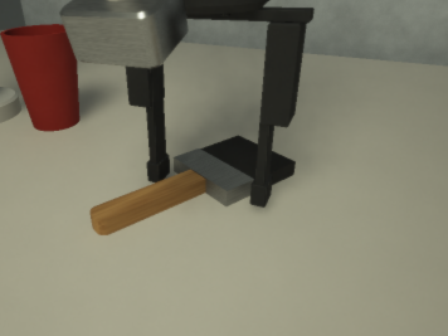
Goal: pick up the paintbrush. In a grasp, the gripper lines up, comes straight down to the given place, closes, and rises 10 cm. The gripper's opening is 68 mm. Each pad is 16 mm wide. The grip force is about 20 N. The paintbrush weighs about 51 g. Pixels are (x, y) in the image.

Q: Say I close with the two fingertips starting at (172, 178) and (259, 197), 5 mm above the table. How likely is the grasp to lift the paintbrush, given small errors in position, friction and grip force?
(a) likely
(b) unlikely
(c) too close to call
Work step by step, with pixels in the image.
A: Way in: clear.
The fingers overlap it by 8 mm from their tips.
Width at the pads: 54 mm
Once gripped, the pads press on it about 25° from head-on.
Weight: about 51 g
Center of mass: (209, 176), 12 mm horizontally from the middle of where it's gripped
The pads can hold that.
Answer: a
